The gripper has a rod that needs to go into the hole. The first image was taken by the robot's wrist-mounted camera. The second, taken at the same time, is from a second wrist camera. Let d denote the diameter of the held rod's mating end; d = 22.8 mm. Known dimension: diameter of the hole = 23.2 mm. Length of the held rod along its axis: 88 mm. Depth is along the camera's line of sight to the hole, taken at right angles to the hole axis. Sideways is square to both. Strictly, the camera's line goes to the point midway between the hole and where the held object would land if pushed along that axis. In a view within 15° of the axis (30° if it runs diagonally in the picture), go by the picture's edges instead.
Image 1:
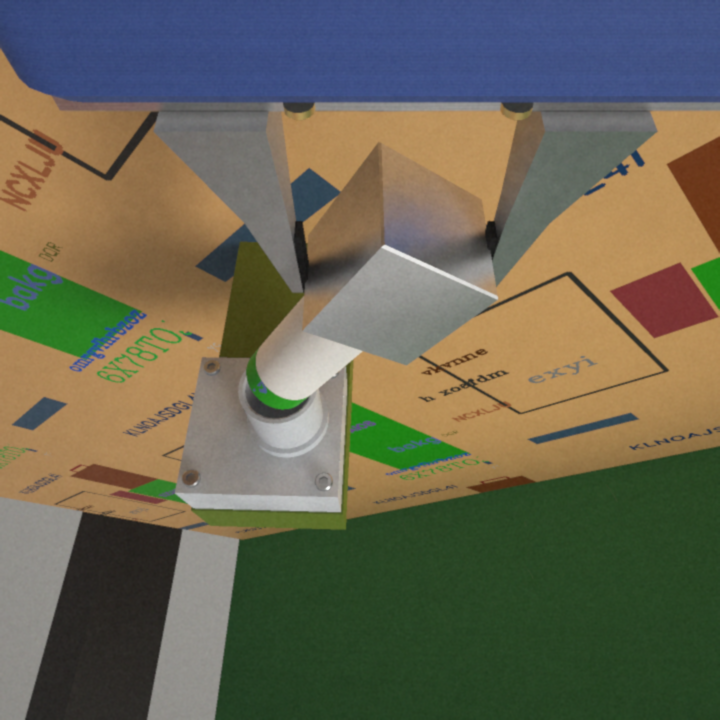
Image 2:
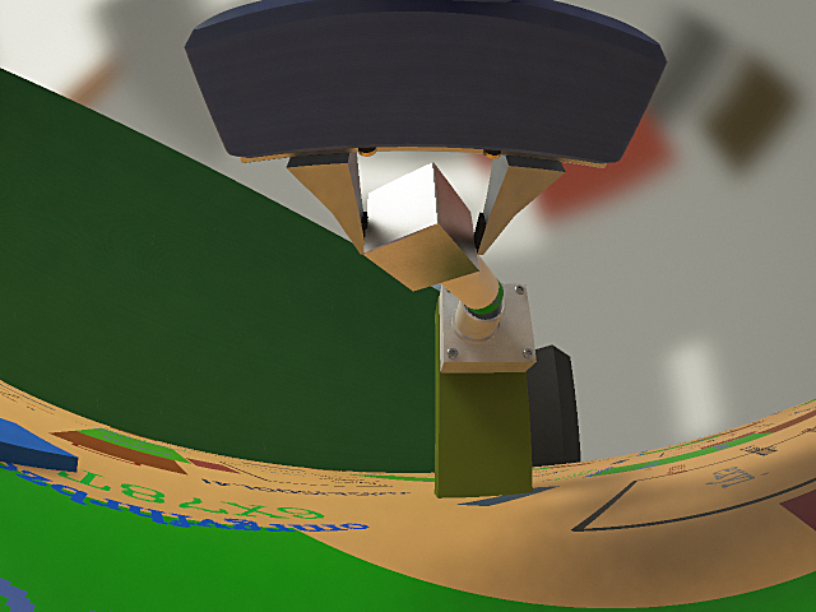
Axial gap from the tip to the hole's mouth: 5.3 mm
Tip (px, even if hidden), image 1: (275, 380)
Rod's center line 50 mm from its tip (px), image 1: (351, 305)
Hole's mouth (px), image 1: (277, 387)
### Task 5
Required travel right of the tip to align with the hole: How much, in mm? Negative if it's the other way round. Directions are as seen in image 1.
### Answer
-0.1
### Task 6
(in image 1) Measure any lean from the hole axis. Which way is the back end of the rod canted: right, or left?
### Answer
It's canted right.
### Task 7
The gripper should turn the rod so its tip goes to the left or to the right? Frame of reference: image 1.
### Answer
So the tip goes to the right.
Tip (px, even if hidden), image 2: (485, 296)
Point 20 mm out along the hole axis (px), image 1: (268, 359)
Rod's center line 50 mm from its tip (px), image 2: (445, 254)
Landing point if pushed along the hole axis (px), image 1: (278, 387)
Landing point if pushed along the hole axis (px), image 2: (483, 300)
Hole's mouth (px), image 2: (484, 301)
